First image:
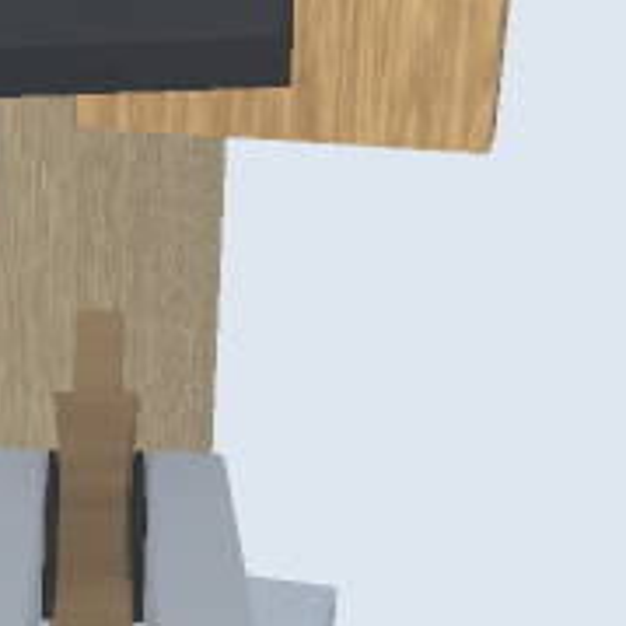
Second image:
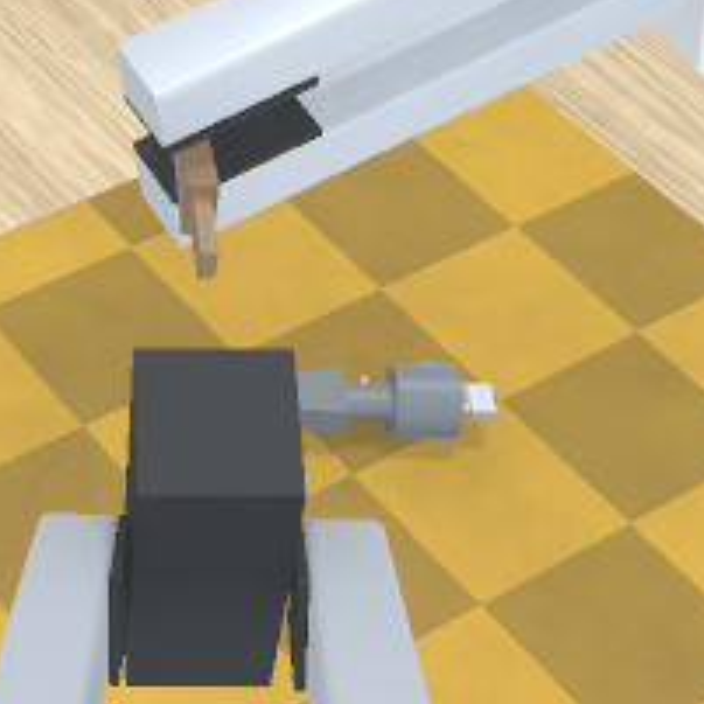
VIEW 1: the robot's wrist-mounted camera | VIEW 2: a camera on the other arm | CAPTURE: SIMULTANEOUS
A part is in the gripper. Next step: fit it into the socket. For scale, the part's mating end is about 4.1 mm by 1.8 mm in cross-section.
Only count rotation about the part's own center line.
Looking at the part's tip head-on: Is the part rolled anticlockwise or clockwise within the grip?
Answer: clockwise
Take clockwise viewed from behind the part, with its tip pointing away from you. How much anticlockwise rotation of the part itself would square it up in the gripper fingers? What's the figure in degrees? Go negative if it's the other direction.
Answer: -11
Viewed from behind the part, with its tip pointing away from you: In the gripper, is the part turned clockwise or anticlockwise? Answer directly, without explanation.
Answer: anticlockwise
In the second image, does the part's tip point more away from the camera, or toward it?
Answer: toward
